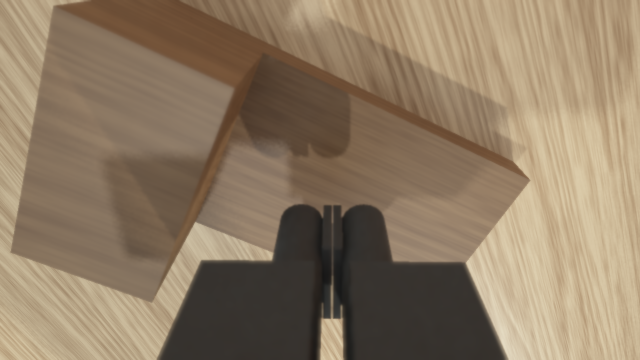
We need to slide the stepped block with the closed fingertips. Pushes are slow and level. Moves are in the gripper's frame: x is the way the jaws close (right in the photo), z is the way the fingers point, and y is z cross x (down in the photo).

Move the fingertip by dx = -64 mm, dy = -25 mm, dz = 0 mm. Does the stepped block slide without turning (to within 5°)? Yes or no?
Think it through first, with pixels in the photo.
The push goes from (332, 238) to (74, 153).
In the photo, it goes mostly left.
The center of mass is at (247, 161). Projected to the push's height, it's at (236, 185).
The push's line passes below the center of mass.
Pushing left, below the center of mass, turns it clockwise.
Answer: No
